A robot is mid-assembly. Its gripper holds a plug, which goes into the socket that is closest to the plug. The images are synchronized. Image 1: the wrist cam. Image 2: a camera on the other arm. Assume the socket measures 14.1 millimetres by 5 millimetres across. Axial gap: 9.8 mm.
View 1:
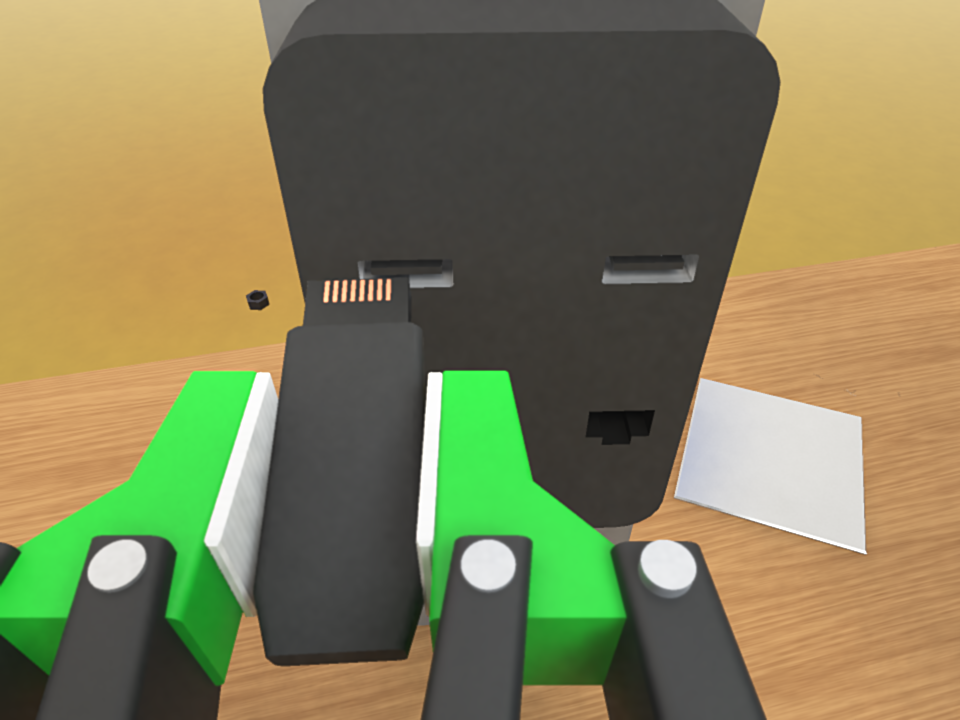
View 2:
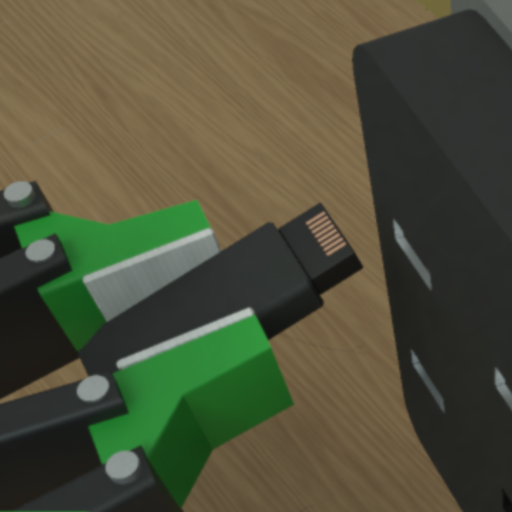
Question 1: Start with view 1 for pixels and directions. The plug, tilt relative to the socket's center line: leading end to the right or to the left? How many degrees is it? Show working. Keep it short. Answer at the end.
Leading end at (360, 288)
30 mm back along its center line: (348, 495)
If it were straight, that would be at (332, 458)
The difference has a component of 18.8 px to the right
At about 9.43 px/mm, that's 18.8 / 9.43 = 2.0 mm
Its back end leans asin(2.0 / 30) = 4° that way, so its leading end points to the left
Answer: 4° left

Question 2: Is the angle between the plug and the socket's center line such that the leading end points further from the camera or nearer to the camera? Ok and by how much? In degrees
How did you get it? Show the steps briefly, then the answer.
If it were straight, the plug would be seen about 36° from end-on
It's seen about 50° from end-on
Its back end leans 50 - 36 = 14° further from the camera, so its leading end points nearer to the camera
Answer: 14° nearer

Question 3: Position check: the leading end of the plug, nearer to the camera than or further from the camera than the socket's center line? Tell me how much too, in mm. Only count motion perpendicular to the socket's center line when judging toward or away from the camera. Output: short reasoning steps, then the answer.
View 1: leading end at (360, 288), socket at (406, 273)
View 2: leading end at (342, 234), socket at (412, 254)
Let g be the gap along the axis, d the offset away from view 1's camera, and s the offset to the right in view 1
s ≈ -6.2 mm
In view 1 it looks 2.5 mm out along the axis: 0.57 g + 0.82 d + 0.04 s = 2.5
In view 2 it looks 9.6 mm out along the axis: 0.97 g + 0.21 d - 0.13 s = 9.6
Solving: g = 9.8 mm, d = -3.5 mm
Answer: 3.5 mm nearer
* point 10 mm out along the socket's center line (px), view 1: (402, 314)
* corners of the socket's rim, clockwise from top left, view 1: (357, 260), (452, 259), (453, 286), (361, 288)
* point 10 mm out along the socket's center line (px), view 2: (358, 275)
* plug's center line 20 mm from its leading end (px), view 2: (239, 298)
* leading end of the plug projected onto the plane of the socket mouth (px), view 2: (395, 214)
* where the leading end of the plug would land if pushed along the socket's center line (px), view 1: (367, 248)
